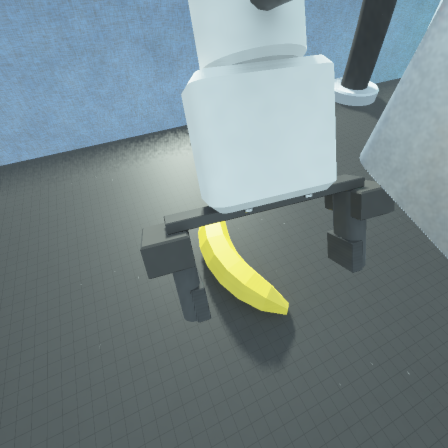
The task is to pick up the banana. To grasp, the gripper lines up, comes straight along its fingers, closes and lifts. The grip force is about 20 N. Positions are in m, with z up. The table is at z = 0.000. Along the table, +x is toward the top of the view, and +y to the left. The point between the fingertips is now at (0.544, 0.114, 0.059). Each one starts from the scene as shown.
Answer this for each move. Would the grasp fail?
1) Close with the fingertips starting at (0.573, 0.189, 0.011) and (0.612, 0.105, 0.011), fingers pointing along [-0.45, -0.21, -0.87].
No
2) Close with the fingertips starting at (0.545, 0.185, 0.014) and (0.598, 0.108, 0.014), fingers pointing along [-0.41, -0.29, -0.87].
No
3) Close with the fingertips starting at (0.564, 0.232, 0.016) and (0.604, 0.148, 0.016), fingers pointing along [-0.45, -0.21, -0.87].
Yes
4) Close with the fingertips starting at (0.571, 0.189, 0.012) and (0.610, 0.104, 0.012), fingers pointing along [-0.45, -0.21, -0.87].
No
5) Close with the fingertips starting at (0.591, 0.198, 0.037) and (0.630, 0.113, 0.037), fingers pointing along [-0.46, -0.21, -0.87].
Yes
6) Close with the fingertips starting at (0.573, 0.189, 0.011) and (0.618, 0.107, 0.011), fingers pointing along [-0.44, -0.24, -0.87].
No
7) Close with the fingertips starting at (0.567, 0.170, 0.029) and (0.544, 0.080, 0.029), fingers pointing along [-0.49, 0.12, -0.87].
Yes
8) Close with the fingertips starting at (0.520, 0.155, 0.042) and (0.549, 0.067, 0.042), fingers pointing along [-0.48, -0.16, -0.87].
Yes
